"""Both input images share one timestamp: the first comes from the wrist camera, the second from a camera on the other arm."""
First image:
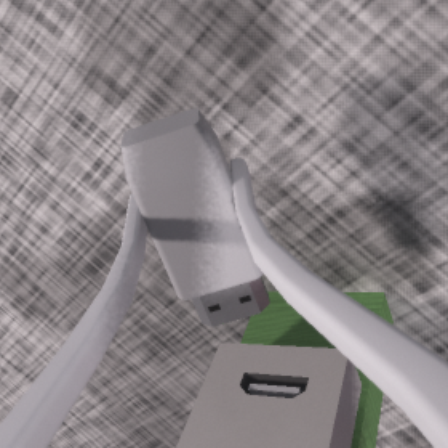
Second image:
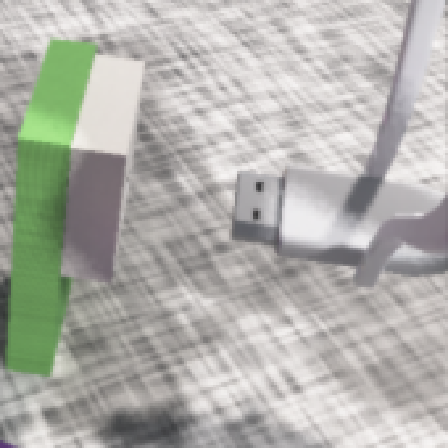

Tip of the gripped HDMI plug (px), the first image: [236, 312]
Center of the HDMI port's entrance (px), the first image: [272, 385]
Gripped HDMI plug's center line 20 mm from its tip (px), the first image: [202, 229]
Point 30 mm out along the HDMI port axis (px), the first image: [226, 271]
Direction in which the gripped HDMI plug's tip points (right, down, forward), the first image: [0.34, 0.89, 0.30]
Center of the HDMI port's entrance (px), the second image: [125, 194]
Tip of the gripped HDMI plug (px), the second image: [234, 202]
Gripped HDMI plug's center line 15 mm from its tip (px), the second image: [310, 213]
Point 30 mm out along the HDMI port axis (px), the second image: [275, 217]
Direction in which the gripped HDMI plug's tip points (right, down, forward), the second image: [-0.99, -0.14, 0.06]
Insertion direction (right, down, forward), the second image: [-0.99, -0.14, 0.06]
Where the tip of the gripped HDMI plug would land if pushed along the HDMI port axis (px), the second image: [126, 186]
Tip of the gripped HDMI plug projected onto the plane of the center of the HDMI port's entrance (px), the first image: [269, 394]

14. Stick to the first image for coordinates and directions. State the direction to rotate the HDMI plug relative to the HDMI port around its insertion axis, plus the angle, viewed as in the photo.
clockwise, 23.2°

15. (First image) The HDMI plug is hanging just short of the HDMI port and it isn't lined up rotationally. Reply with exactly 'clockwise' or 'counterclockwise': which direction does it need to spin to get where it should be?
clockwise

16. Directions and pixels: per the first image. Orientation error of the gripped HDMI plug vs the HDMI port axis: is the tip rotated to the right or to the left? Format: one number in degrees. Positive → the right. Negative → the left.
0.0

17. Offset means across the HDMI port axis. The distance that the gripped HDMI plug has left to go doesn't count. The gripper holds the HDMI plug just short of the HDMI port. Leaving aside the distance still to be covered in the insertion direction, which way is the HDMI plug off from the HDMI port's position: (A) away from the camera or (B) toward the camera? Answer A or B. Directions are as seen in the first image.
B

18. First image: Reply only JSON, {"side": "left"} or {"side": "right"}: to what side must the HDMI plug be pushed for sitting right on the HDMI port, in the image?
{"side": "right"}

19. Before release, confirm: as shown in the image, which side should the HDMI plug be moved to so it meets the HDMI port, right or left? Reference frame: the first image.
Right
